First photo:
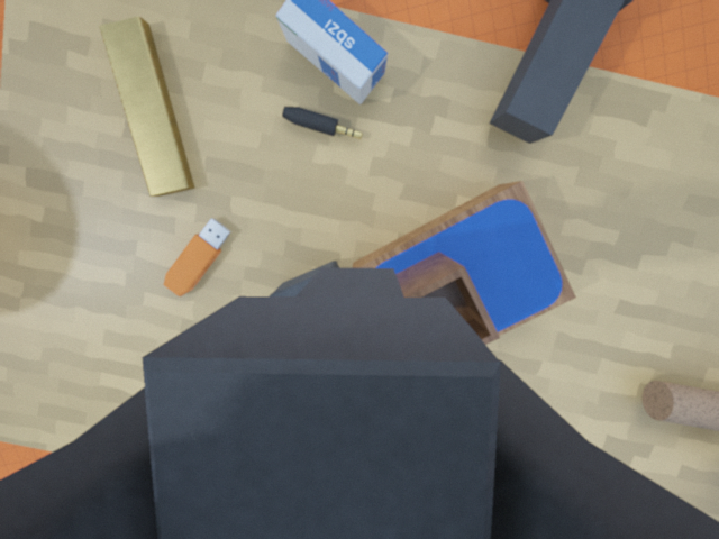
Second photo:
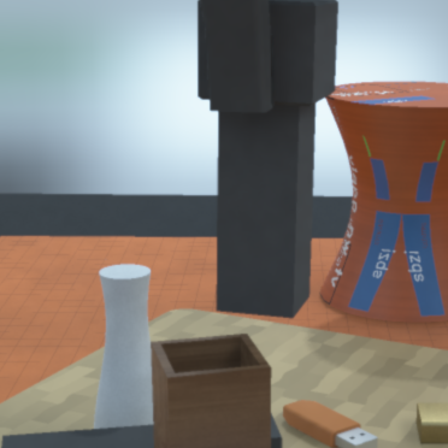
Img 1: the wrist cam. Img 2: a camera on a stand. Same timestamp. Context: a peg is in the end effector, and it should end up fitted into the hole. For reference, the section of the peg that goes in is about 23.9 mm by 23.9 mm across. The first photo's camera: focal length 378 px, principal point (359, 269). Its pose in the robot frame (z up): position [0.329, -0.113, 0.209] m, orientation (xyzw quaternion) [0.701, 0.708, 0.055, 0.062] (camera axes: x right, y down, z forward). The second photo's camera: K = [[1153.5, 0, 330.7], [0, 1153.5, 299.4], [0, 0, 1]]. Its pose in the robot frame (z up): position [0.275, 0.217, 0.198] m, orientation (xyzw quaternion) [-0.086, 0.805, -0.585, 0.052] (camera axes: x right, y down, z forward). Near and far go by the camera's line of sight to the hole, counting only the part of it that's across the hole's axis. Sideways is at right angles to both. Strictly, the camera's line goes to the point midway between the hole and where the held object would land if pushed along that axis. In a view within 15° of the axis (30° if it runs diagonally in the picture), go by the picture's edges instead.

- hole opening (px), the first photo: (445, 321)
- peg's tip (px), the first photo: (357, 302)
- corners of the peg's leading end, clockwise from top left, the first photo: (321, 267), (393, 268), (392, 337), (322, 336)
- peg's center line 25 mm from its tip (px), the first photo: (353, 324)
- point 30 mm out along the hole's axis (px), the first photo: (468, 354)
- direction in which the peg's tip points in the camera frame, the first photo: [0.03, -0.15, 0.99]
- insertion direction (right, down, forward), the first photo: [0.01, -0.16, 0.99]
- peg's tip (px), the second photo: (264, 303)
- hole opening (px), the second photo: (209, 354)
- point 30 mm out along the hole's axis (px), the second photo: (207, 254)
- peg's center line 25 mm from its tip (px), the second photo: (265, 225)
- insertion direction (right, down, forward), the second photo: [-0.02, 0.95, 0.31]
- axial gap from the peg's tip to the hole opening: 6 mm
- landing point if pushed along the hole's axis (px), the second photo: (264, 321)
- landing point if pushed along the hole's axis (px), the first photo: (357, 298)
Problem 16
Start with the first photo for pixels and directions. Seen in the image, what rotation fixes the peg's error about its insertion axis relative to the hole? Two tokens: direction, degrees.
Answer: anticlockwise 28
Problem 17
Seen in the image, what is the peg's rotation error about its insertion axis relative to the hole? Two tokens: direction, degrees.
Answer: clockwise 28
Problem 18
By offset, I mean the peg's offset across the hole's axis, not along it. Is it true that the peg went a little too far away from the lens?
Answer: No
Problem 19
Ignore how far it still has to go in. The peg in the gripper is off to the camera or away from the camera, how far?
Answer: To the camera, 19 mm.
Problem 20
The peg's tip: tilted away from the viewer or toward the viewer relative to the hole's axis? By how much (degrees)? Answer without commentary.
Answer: away, 1°
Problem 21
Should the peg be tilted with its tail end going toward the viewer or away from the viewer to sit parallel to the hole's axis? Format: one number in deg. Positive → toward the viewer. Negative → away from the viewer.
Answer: -1
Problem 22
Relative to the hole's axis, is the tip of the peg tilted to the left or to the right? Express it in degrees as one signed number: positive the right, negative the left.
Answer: 1
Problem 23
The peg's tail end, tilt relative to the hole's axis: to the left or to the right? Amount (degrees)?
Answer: left, 1°
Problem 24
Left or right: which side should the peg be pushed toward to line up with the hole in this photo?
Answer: right
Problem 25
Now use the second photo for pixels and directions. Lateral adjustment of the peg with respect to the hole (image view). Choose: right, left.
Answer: Left
